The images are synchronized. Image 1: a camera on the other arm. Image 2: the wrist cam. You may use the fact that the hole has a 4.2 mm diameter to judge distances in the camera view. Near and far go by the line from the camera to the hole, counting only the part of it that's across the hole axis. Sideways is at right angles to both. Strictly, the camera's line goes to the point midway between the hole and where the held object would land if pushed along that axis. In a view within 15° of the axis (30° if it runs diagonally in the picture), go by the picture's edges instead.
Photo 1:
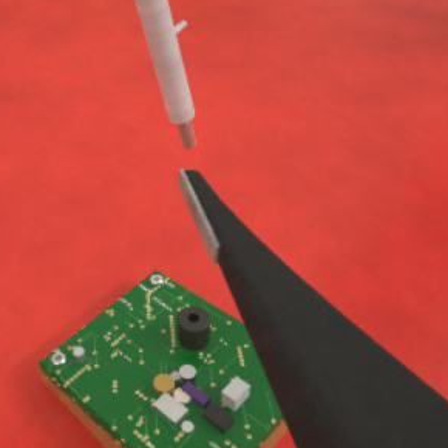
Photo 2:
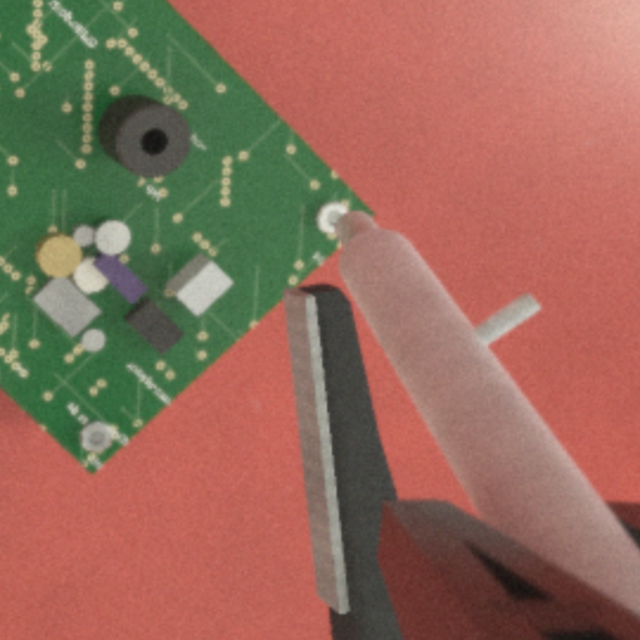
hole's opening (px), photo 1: (193, 317)
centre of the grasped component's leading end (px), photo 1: (189, 144)
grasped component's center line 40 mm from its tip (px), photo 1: (154, 12)
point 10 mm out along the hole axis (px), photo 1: (193, 298)
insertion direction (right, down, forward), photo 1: [0.11, 0.79, 0.60]
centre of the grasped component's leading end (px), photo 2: (354, 227)
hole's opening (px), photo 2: (154, 141)
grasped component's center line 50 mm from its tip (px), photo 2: (512, 468)
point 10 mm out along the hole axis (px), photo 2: (175, 154)
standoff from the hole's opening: 68.8 mm
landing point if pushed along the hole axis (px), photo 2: (154, 120)
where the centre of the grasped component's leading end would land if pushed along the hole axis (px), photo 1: (191, 310)
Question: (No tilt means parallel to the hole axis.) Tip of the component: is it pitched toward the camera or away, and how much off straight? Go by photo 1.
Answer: Away, 7°
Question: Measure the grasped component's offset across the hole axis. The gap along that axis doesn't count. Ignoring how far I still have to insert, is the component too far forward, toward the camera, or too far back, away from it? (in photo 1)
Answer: It's too far back.
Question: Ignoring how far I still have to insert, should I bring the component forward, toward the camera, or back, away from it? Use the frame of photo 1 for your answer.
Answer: I should bring it forward.
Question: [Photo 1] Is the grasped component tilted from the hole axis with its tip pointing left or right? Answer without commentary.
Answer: right
